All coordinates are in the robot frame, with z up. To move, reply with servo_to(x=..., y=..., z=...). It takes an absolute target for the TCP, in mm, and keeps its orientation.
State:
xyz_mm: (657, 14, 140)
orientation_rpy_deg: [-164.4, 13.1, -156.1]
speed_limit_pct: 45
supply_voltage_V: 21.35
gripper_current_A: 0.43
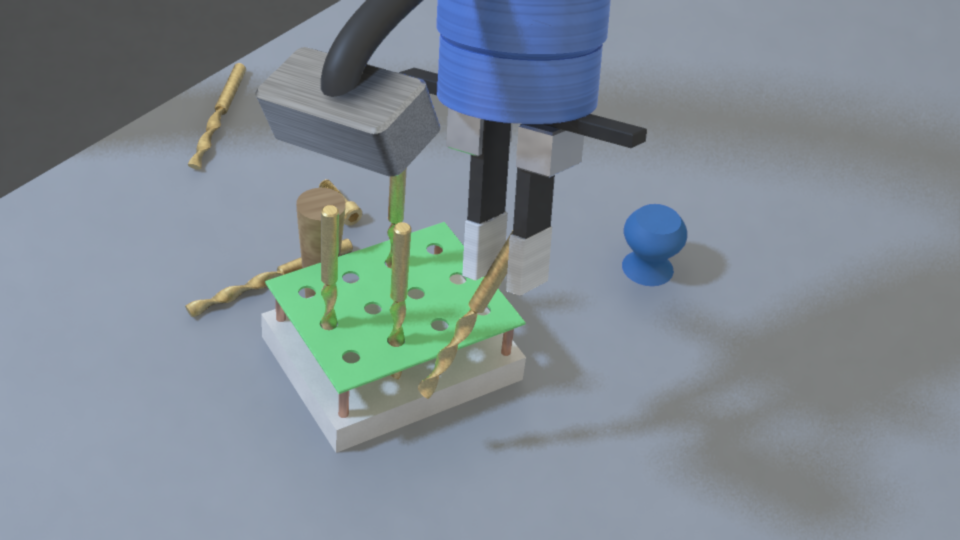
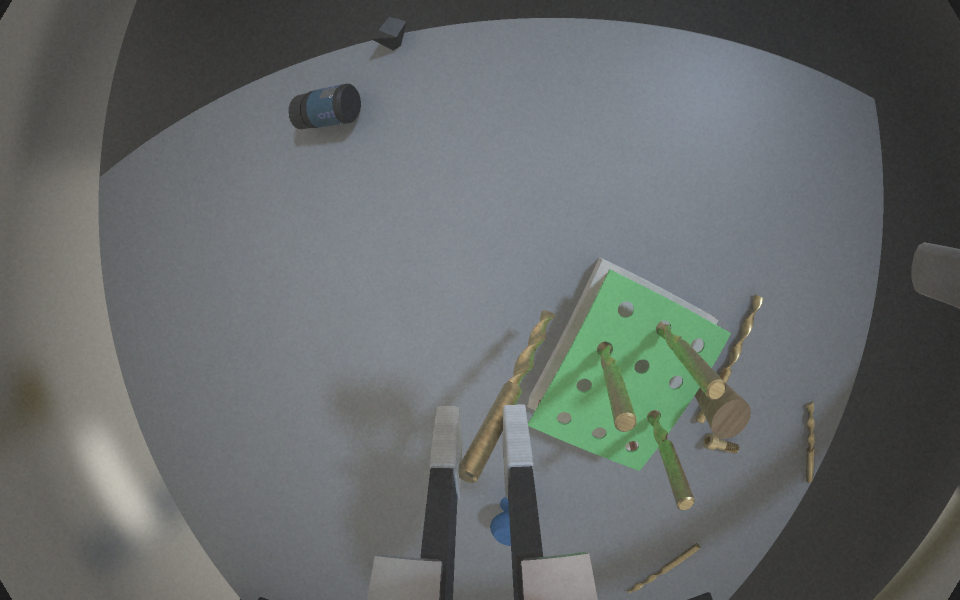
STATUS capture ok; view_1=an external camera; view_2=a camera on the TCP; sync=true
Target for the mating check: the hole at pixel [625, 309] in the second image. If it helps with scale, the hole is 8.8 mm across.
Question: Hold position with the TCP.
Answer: servo_to(x=657, y=14, z=140)

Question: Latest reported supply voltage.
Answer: 21.35 V
